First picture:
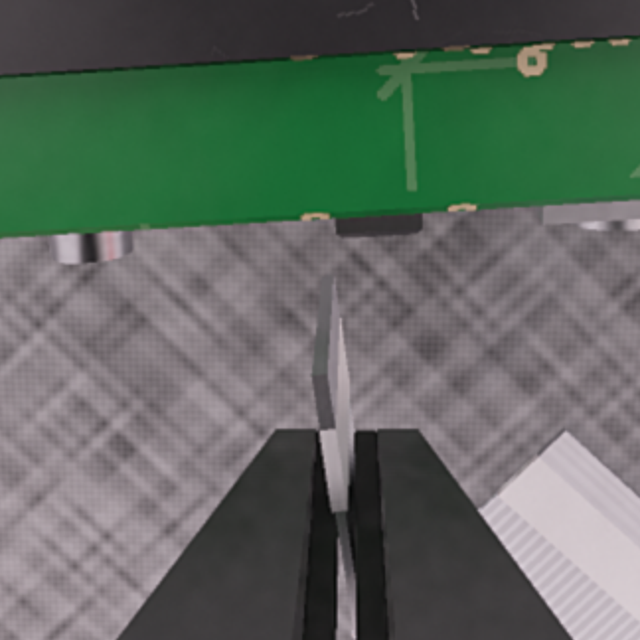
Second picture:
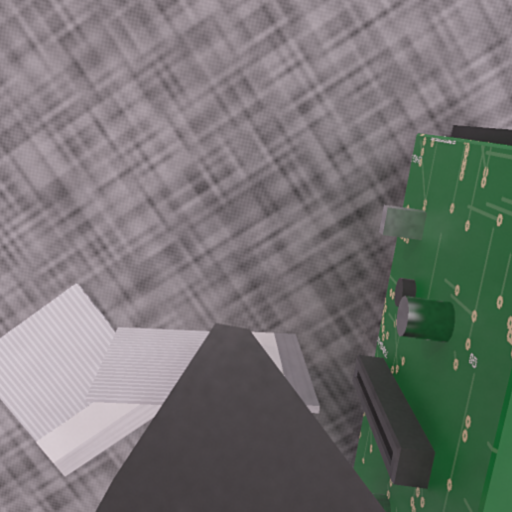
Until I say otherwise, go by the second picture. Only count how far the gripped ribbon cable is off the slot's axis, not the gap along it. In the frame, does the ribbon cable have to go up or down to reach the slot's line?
It has to go down in the frame.
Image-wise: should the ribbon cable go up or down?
Down
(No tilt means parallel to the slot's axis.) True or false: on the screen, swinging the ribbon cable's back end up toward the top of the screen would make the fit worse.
False
